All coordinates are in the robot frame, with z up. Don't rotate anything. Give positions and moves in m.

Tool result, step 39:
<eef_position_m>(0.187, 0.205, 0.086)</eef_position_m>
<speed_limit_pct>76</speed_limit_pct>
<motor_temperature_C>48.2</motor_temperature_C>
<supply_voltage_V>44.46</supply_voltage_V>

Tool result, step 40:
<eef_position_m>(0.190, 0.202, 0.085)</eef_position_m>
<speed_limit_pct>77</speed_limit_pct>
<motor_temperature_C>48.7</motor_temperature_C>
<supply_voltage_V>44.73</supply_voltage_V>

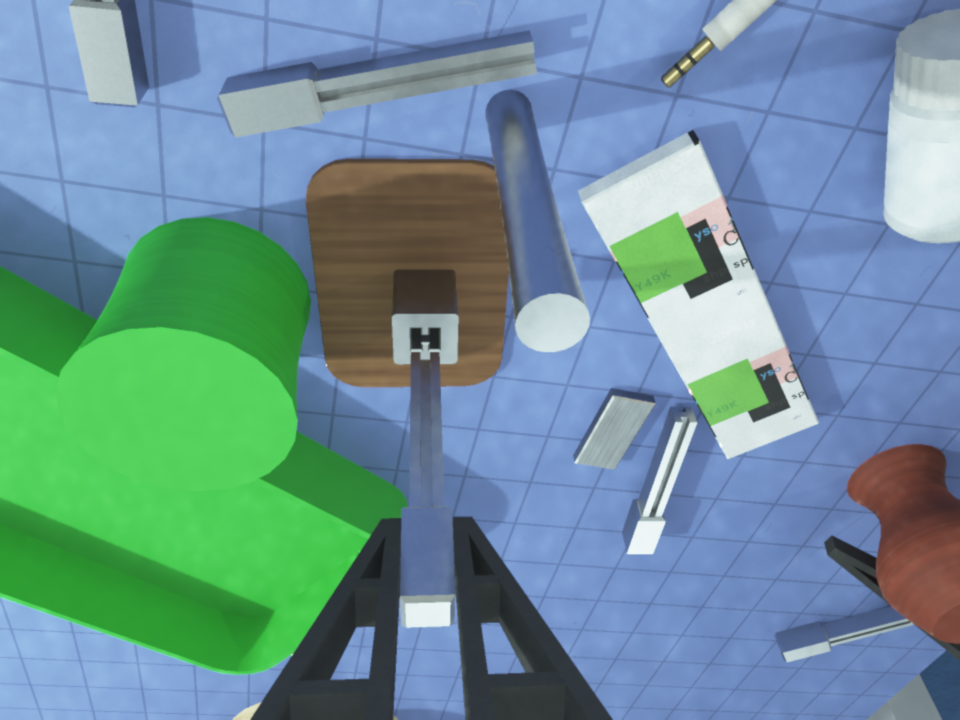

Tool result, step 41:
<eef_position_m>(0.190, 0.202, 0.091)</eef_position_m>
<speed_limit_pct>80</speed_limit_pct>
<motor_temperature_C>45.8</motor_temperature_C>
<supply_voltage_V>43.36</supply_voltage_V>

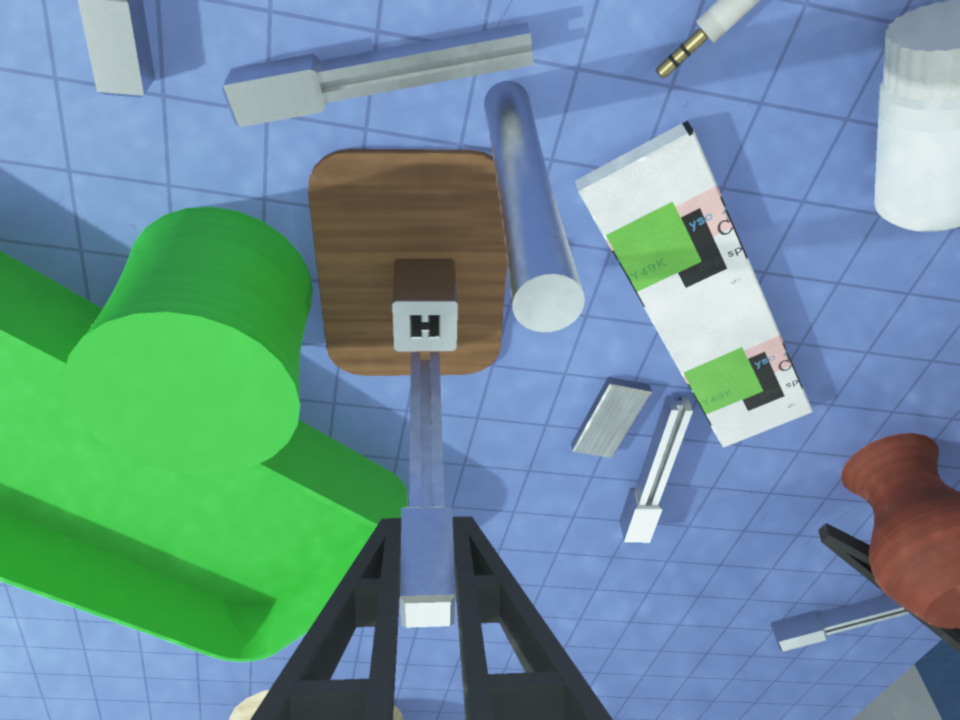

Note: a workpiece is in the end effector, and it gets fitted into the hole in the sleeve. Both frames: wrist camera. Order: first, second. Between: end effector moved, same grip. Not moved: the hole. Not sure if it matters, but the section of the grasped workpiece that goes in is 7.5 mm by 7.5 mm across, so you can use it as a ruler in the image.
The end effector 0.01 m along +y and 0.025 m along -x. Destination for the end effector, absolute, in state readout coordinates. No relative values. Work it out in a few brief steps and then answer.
Now at (0.190, 0.202, 0.091)
Move by (-0.025, 0.010, 0.000)
x: 0.190 - 0.025 = 0.165
y: 0.202 + 0.010 = 0.212
z: 0.091 + 0.000 = 0.091
Answer: (0.165, 0.212, 0.091)
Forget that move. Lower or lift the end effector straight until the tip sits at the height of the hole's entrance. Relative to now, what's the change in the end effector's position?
(0.000, 0.000, -0.015)
